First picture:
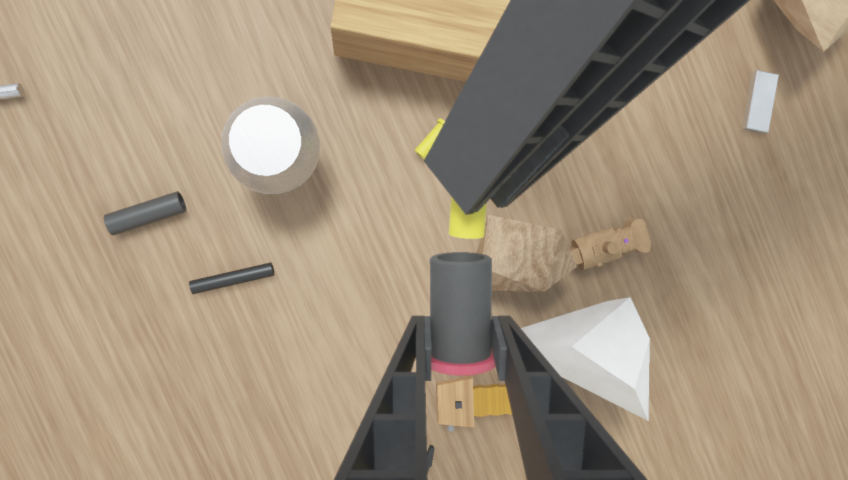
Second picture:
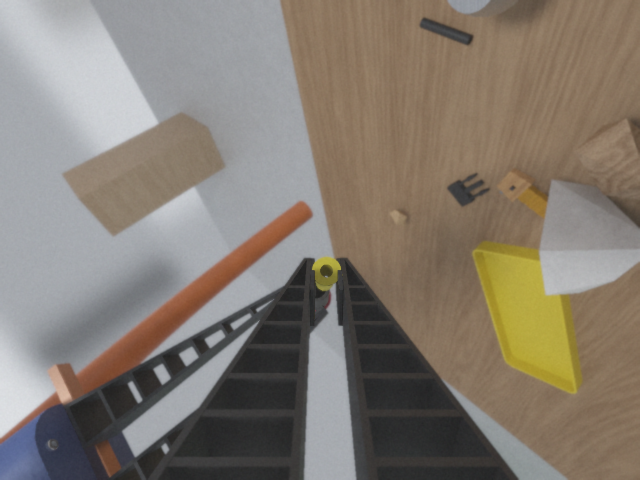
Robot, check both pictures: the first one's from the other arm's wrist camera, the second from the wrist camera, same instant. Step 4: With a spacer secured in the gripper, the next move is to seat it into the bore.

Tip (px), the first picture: [466, 234]
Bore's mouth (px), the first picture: [460, 257]
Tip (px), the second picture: [324, 281]
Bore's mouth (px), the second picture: [314, 286]
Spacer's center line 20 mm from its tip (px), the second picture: [326, 273]
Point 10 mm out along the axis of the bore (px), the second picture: [314, 281]
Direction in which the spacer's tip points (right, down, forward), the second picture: [-0.01, 0.28, 0.96]
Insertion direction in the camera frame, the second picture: [-0.01, 0.36, 0.93]
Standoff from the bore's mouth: 4.4 mm
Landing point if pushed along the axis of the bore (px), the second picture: [324, 283]
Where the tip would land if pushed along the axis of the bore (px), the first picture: [466, 253]
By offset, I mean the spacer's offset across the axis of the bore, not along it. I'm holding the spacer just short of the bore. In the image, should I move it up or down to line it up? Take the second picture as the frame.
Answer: down
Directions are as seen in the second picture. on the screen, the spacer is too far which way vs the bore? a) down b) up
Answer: b
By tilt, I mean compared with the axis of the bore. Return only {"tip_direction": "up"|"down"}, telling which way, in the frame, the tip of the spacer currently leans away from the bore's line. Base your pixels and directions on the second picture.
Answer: {"tip_direction": "up"}
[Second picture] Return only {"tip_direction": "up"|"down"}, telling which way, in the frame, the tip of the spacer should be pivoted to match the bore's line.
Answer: {"tip_direction": "down"}
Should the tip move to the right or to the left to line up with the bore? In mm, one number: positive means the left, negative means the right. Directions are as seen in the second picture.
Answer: 4.5
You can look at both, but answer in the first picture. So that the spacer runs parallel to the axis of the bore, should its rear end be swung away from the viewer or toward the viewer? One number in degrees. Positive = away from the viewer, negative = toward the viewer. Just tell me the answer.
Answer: 2
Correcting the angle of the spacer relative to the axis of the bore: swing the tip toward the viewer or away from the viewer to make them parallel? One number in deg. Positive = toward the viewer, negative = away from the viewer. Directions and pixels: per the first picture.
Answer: 2
